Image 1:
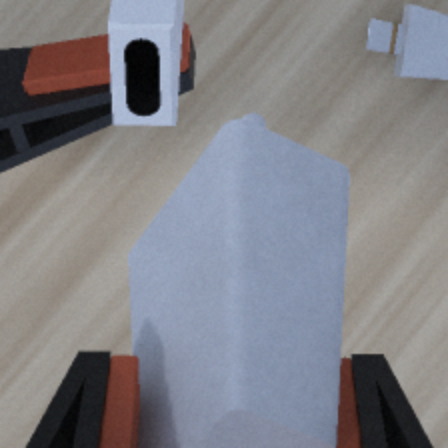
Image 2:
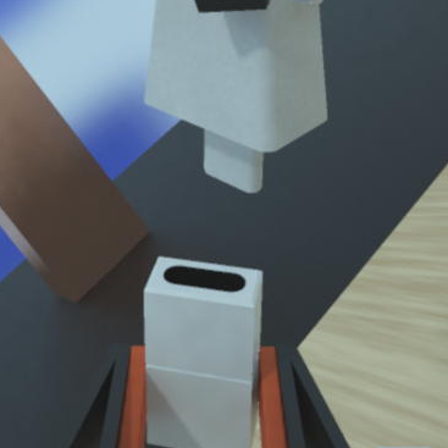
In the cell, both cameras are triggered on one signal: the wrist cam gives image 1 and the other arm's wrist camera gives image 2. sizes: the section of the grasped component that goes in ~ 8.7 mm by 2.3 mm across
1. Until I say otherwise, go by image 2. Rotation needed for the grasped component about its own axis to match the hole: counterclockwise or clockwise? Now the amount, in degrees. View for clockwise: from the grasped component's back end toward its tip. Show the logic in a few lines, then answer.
Across its tip, its midline runs from [208, 168] to [257, 191]
Matched to the hole, that would run from [200, 175] to [264, 183]
So it's rolled about 30° clockwise
Final answer: counterclockwise, 30°

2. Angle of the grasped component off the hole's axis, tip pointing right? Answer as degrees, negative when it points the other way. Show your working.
Tip at [232, 179]
20 mm back along its center line: [235, 30]
If it were straight, that would be at [235, 30]
The difference has a component of 0.0 px left
At about 8.52 px/mm, that's 0.0 / 8.52 = 0.0 mm
Its back end leans asin(0.0 / 20) = 0° that way
Final answer: 0

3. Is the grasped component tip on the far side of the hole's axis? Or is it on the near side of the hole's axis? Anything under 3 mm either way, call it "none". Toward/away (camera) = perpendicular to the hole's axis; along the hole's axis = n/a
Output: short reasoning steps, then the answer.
Image 2: tip at [232, 179], hole at [204, 278]
Image 1: tip at [236, 143], hole at [142, 78]
Let g be the gap along the axis, d the offset away from image 2's camera, and s the offset to the right in image 2
s ≈ 3.2 mm
In image 2 it looks 11.9 mm out along the axis: 0.79 g + 0.61 d - 0.01 s = 11.9
In image 1 it looks 9.7 mm across the axis (right is positive): 0.96 d + 0.29 s = 9.7
Solving: g = 8.0 mm, d = 9.1 mm
Final answer: far side
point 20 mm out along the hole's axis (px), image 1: [127, 222]
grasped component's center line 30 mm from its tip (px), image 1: [236, 412]
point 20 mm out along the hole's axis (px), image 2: [205, 126]
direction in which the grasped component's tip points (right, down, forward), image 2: [-0.01, 0.94, 0.33]
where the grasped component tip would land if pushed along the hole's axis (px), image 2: [231, 233]
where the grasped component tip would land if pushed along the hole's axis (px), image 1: [236, 90]
